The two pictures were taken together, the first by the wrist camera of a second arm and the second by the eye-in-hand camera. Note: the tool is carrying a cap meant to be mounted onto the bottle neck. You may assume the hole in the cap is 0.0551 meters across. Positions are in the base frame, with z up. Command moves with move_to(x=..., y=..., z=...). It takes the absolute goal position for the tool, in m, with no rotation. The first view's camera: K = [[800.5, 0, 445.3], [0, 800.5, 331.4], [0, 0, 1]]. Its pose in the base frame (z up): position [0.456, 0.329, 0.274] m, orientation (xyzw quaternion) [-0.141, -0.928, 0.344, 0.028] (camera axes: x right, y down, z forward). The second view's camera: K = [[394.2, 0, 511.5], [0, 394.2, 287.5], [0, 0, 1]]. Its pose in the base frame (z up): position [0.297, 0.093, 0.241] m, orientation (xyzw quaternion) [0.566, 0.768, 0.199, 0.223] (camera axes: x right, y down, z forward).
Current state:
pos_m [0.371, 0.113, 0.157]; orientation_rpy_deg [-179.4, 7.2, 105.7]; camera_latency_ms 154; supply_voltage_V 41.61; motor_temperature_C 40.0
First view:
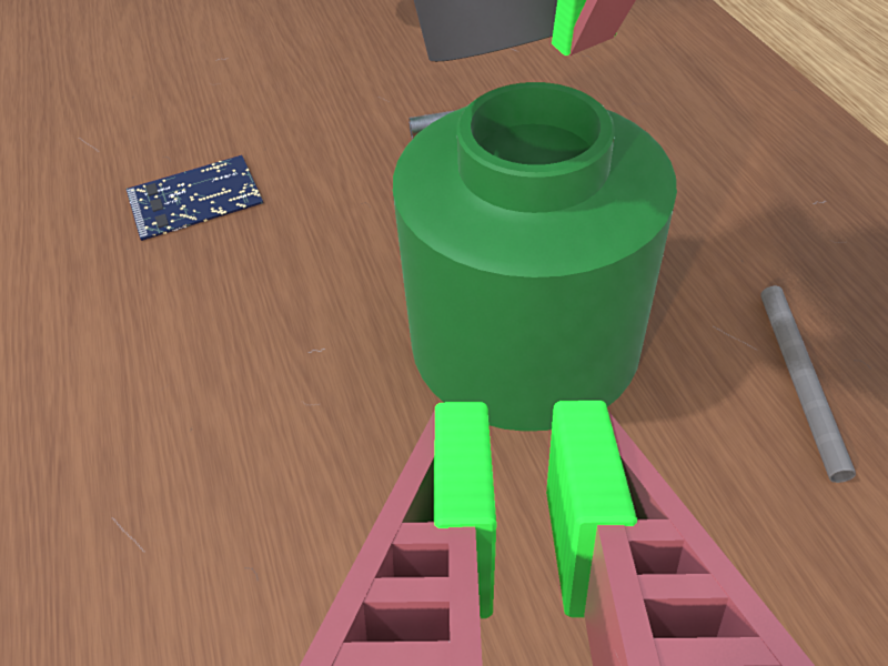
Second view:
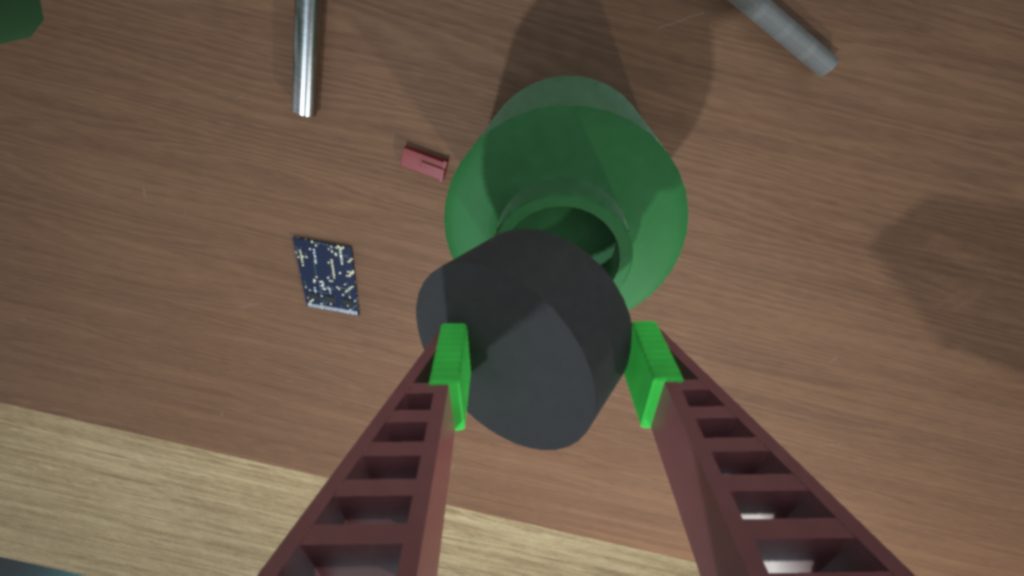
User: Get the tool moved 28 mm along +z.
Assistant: move_to(x=0.371, y=0.113, z=0.185)

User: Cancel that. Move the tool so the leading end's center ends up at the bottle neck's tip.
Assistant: move_to(x=0.367, y=0.117, z=0.126)
